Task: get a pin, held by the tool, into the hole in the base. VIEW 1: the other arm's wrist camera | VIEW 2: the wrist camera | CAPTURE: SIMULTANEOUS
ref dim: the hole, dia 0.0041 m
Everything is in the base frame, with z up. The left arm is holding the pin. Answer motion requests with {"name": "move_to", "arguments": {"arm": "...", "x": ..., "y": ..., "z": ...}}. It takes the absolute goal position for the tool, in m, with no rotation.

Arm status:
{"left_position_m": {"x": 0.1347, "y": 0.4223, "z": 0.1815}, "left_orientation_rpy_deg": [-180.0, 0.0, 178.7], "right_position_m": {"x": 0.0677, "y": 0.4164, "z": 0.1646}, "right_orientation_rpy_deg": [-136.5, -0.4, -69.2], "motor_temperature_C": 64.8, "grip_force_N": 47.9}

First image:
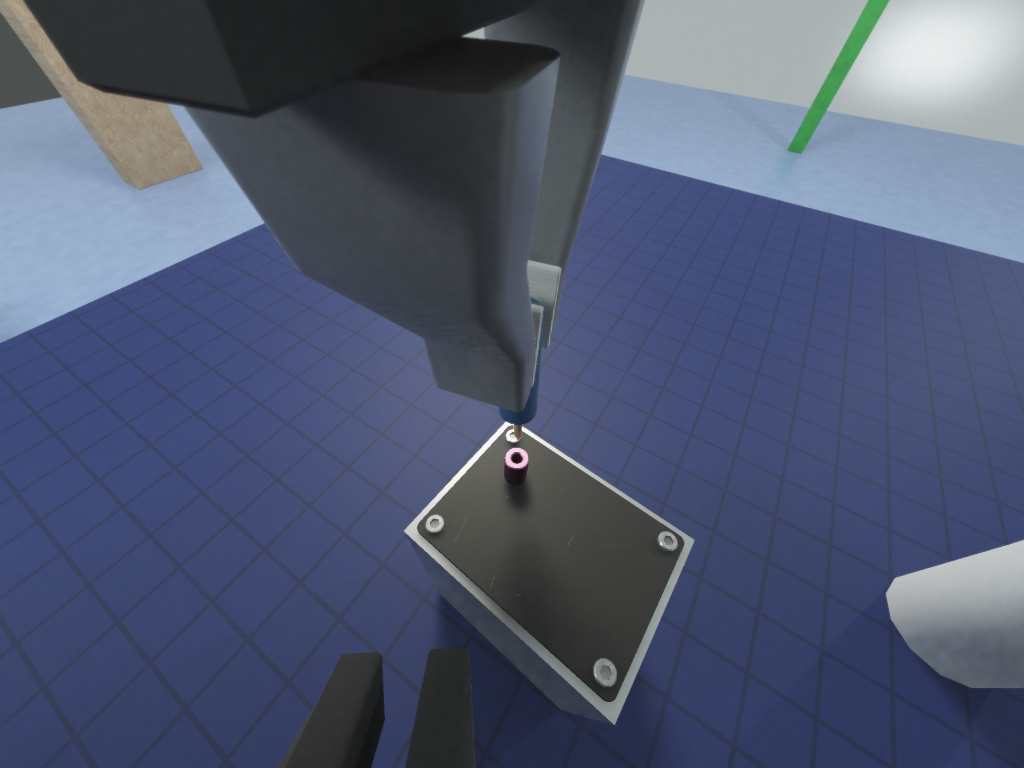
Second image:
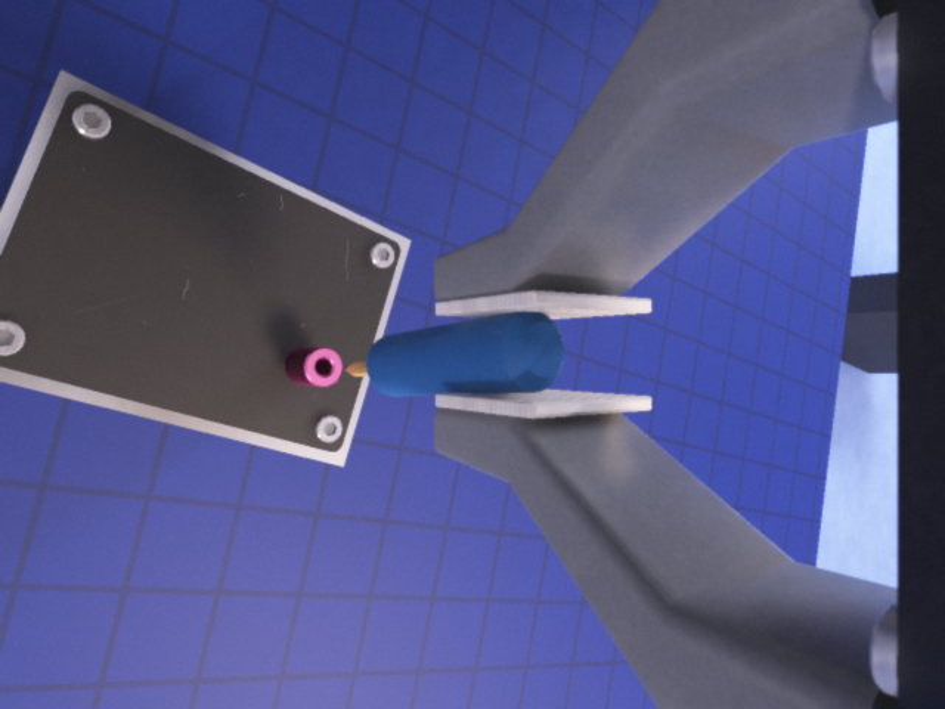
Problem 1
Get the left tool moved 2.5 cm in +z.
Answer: {"name": "move_to", "arguments": {"arm": "left", "x": 0.1347, "y": 0.4223, "z": 0.2065}}

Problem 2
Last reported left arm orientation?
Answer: [-180.0, 0.0, 178.7]
